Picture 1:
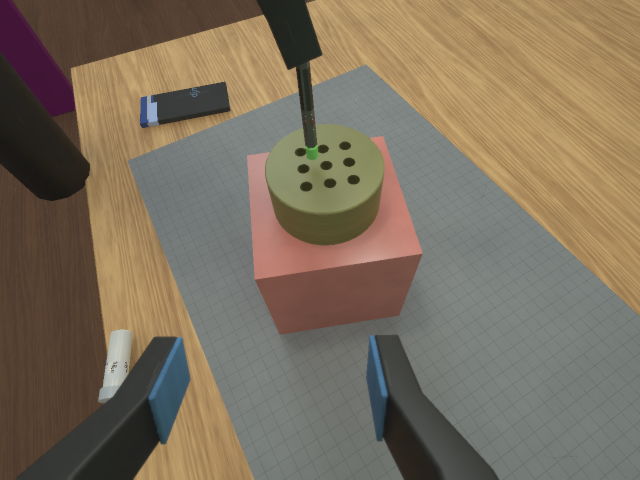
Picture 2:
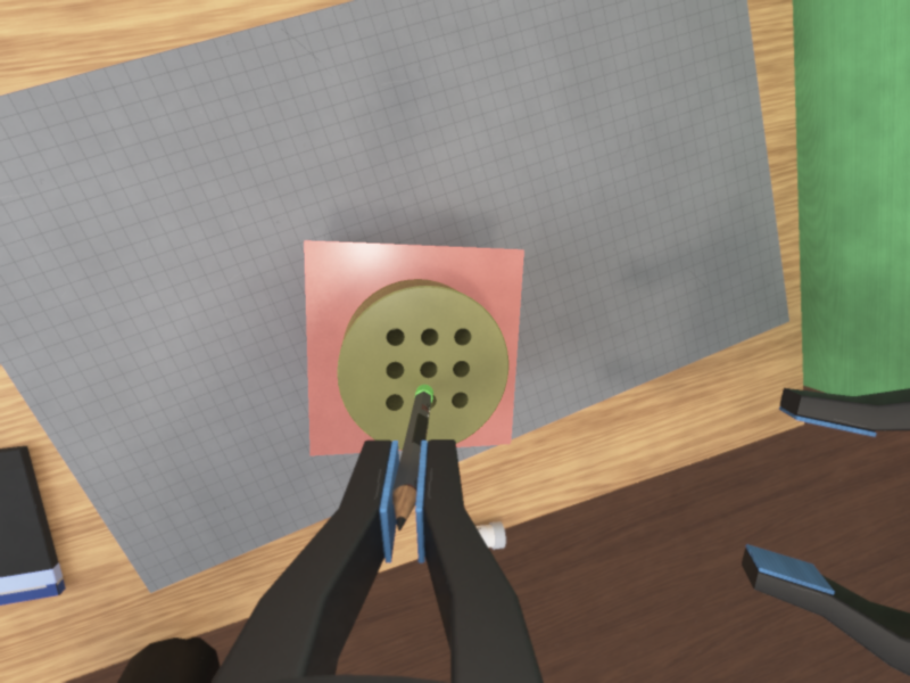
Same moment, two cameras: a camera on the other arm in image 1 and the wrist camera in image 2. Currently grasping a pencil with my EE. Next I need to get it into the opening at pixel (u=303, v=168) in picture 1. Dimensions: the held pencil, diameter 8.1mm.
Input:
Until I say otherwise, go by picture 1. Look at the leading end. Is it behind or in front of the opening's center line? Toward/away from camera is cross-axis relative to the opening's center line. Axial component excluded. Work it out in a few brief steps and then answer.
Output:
Picture 1: leading end at x=312, y=157, opening at x=303, y=168
Picture 2: leading end at x=424, y=391, opening at x=427, y=401
Let g be the gap along the axis, d the offset away from picture 1's camera, and s the offset to the right in picture 1
s ≈ 7.1 mm
In picture 1 it looks 6.7 mm out along the axis: 0.68 g + 0.74 d - 0.01 s = 6.7
In picture 2 it looks 0.2 mm across the axis (right is positive): -0.91 d + 0.41 s = 0.2
Solving: g = 6.7 mm, d = 3.0 mm
Answer: behind
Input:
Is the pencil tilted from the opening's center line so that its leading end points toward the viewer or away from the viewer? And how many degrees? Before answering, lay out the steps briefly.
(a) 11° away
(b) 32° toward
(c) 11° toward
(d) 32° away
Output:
If it were straight, the pencil would be seen about 44° from end-on
It's seen about 55° from end-on
Its tail end leans 55 - 44 = 11° away from the viewer, so its leading end points toward the viewer
Answer: c
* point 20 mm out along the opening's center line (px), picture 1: x=300, y=147
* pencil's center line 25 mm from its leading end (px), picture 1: x=309, y=124
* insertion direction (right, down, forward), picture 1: [0.05, 0.52, 0.85]
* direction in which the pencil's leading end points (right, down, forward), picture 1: [0.07, 0.67, 0.74]
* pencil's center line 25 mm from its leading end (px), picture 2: x=421, y=412
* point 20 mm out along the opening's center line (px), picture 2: x=434, y=417
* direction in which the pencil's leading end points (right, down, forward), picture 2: [-0.02, -0.19, 0.98]
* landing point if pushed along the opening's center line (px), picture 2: x=423, y=387
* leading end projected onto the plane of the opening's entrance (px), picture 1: x=313, y=164
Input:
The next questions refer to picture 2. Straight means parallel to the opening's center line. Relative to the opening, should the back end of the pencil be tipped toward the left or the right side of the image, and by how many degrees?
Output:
Toward the right side, 10 degrees
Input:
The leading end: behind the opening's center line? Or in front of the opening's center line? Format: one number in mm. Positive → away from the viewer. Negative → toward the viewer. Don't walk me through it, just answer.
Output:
-7.7
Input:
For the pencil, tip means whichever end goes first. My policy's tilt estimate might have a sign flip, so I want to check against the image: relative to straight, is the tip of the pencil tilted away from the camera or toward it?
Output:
The tip is tilted away from the camera.
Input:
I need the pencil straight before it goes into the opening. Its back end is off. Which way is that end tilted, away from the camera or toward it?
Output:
Toward the camera.
